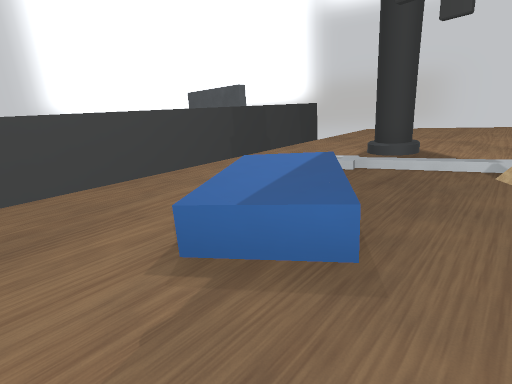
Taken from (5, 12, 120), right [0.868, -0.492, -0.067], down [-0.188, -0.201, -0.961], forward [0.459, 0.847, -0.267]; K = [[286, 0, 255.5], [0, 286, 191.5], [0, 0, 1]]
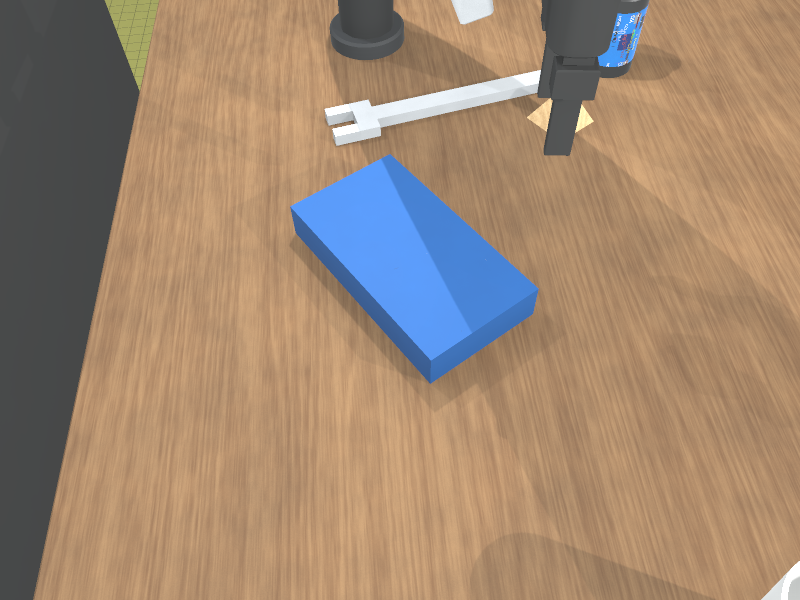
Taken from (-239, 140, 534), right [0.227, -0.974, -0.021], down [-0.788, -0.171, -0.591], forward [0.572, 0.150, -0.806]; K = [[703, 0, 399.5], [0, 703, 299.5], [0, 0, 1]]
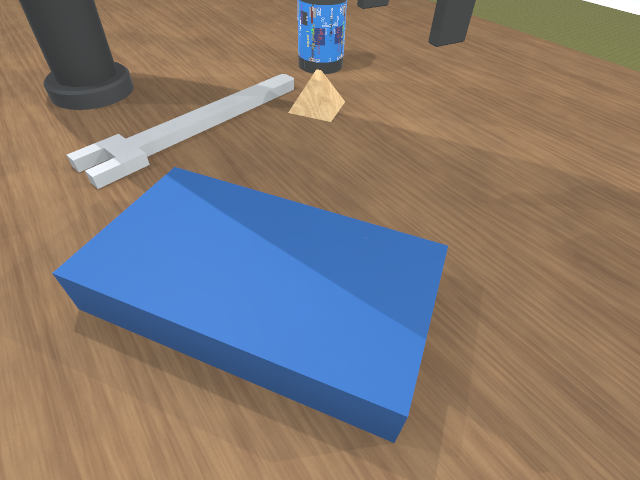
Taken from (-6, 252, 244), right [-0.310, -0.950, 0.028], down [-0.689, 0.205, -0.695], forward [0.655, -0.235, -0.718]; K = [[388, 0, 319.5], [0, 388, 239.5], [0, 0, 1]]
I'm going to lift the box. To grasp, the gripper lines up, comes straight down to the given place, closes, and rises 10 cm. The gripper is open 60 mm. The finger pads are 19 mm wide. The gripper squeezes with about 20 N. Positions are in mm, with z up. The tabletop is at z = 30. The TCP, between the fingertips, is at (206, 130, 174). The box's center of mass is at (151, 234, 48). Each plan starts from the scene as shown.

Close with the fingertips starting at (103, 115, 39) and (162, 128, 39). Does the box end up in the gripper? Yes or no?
No

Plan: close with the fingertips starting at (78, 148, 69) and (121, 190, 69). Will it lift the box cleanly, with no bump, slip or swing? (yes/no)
no

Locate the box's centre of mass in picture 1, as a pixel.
(279, 188)

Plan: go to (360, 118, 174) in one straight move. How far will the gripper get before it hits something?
All the way
